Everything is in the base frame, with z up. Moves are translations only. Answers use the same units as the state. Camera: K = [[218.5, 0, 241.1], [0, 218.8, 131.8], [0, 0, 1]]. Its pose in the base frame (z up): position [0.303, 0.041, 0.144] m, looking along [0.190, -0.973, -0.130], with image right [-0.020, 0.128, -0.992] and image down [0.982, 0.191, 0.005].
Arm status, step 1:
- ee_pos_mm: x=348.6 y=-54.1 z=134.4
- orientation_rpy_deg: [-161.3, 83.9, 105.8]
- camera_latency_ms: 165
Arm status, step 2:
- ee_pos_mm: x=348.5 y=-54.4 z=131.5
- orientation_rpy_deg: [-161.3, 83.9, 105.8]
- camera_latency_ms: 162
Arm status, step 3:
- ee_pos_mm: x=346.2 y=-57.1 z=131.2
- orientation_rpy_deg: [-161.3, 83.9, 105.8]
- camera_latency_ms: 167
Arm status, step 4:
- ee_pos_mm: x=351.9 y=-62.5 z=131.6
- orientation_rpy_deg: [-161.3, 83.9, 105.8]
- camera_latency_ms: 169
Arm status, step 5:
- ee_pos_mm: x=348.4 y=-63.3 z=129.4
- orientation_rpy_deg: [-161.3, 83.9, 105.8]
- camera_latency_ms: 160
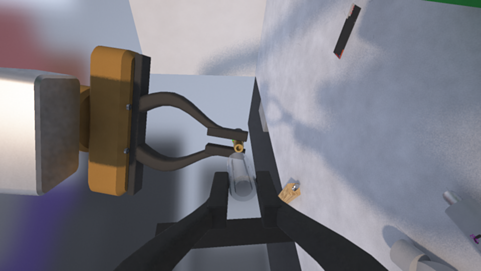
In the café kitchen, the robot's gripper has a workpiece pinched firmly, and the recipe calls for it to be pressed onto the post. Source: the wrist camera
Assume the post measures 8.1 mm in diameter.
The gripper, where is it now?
x=348.4 y=-63.3 z=129.4
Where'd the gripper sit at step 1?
x=348.6 y=-54.1 z=134.4
